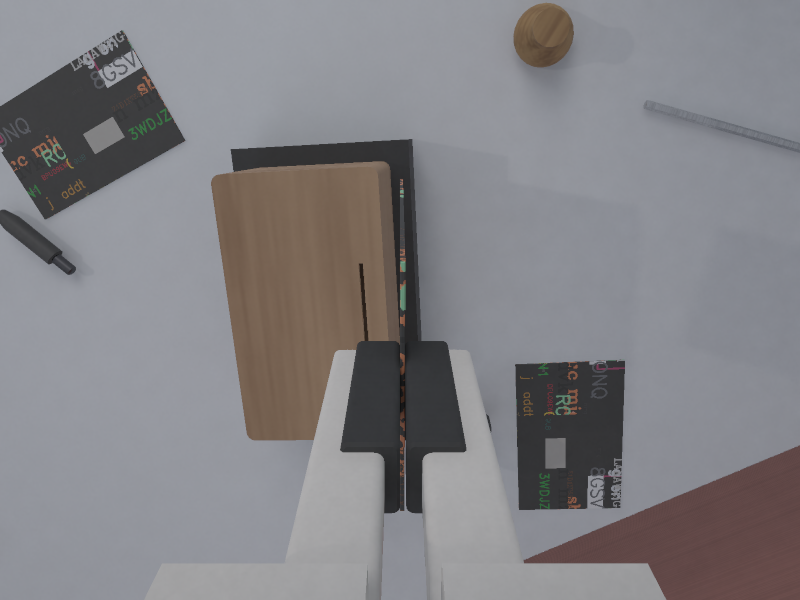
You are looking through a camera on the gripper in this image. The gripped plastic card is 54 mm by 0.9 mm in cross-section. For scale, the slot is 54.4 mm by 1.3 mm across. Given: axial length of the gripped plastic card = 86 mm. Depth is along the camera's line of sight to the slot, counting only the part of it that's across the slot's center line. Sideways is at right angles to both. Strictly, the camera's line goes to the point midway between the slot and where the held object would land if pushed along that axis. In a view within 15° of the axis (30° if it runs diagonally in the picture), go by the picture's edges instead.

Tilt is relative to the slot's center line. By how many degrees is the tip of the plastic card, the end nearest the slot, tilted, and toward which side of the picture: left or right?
6° to the left
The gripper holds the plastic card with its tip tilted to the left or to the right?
The tip is tilted to the left.
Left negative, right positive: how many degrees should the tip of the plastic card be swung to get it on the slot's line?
6°
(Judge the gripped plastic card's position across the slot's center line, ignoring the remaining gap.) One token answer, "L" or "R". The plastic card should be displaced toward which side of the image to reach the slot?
L
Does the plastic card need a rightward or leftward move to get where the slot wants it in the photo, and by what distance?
Leftward, 2 mm
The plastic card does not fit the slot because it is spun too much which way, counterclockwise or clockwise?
clockwise
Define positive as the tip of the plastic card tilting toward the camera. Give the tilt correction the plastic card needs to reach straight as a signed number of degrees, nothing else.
-3
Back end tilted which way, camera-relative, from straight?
Away from the camera.
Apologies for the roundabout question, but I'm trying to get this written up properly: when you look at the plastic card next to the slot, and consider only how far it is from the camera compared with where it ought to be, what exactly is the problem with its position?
It's too close to the camera
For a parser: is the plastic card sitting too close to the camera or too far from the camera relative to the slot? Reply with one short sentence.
It is too close to the camera.
